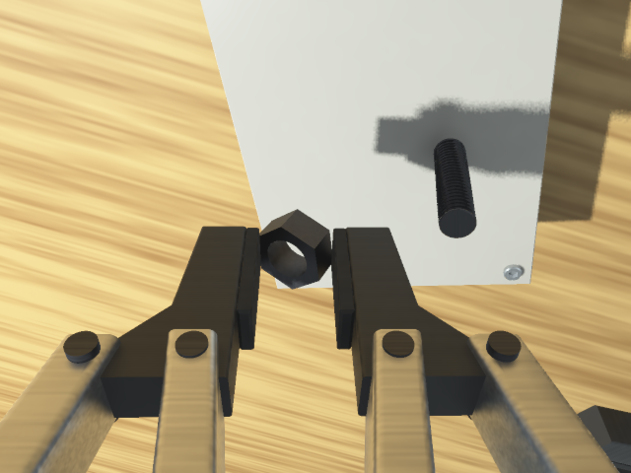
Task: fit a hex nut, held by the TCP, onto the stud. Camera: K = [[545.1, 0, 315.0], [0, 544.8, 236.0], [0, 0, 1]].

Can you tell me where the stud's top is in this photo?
(457, 224)
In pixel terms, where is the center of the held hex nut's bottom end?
(303, 240)
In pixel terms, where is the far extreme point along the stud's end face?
(455, 238)
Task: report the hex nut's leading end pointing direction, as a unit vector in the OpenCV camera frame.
[0.44, -0.54, 0.72]
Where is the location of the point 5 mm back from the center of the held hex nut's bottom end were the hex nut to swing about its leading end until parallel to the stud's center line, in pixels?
(299, 256)
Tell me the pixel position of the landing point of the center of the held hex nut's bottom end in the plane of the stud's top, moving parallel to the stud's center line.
(310, 208)
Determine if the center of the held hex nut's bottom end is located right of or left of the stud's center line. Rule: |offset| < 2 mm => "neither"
Left
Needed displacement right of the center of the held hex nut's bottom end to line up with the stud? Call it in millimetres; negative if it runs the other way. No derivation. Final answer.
31.0
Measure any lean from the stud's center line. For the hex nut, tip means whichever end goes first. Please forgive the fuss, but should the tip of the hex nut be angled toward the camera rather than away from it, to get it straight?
Yes
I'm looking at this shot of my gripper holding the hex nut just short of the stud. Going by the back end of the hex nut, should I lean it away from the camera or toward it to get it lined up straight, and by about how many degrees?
Away from the camera, 2°
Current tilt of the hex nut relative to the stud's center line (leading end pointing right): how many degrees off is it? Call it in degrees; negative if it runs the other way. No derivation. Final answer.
18
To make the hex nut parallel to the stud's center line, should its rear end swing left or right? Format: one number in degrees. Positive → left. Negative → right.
-18
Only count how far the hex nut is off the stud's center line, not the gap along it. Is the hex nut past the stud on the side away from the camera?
No
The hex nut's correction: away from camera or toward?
Away from the camera.
